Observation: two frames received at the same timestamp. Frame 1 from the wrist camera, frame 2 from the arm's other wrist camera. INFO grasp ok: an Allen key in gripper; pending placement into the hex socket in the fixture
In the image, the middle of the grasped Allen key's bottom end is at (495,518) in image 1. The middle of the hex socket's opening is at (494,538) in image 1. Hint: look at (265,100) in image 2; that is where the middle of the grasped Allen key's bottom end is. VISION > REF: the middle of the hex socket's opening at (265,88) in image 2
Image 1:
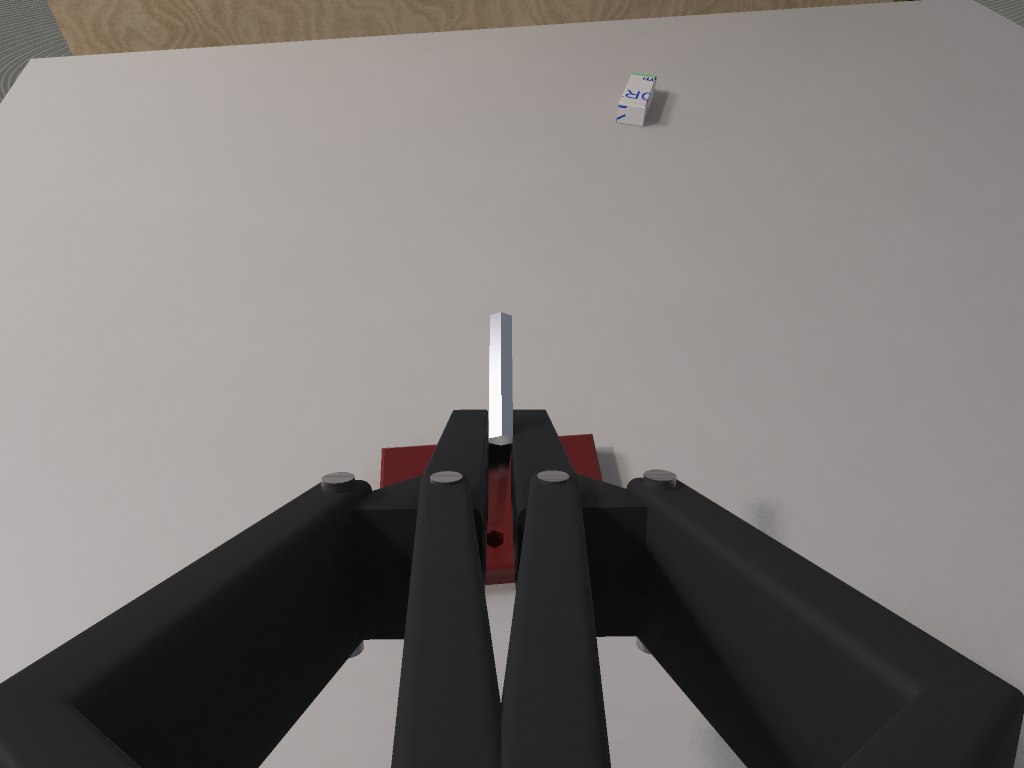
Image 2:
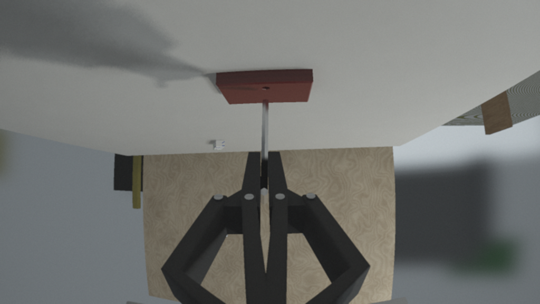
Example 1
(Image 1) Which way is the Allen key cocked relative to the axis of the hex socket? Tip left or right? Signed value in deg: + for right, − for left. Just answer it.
-1

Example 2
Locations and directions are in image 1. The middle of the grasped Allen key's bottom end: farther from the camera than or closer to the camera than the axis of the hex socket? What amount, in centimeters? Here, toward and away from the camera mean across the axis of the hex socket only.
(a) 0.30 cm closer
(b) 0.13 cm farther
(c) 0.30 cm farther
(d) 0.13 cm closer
b

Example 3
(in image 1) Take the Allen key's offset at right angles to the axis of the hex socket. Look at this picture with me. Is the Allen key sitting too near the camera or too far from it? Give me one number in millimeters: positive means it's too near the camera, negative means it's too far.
-1.3 mm

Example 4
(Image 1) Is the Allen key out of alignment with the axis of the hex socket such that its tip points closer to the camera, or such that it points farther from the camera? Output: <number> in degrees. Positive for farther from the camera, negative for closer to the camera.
16

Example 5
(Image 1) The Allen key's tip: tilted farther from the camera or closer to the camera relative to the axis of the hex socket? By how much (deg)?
16 degrees farther

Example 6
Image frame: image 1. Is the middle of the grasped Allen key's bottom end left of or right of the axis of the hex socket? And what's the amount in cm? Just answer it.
0.01 cm right

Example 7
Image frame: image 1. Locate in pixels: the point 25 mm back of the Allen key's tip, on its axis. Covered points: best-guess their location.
(496,493)

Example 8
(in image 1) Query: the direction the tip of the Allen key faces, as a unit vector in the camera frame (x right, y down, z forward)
[-0.04, 0.43, 0.90]

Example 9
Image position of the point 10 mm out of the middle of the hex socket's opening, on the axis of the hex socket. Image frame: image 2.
(265,100)

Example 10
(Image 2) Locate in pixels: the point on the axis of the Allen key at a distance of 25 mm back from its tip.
(265,130)

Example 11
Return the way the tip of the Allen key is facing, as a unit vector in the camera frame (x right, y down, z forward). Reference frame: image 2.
[0.01, -0.92, 0.39]

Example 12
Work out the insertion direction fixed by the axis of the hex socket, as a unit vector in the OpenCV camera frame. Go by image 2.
[-0.01, -0.99, 0.13]

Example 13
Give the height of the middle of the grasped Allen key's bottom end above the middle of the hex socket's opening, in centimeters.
0.94

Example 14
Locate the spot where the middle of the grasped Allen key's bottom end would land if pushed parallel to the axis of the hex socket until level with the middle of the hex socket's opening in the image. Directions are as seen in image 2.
(265,88)

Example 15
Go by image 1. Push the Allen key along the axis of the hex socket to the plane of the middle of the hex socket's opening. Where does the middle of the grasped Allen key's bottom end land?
(495,534)

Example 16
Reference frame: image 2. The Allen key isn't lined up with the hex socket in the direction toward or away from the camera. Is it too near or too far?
Too far

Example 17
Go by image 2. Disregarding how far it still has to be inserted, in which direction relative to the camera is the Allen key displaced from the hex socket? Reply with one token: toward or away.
away

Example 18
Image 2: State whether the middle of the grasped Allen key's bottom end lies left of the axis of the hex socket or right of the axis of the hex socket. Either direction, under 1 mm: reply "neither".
neither
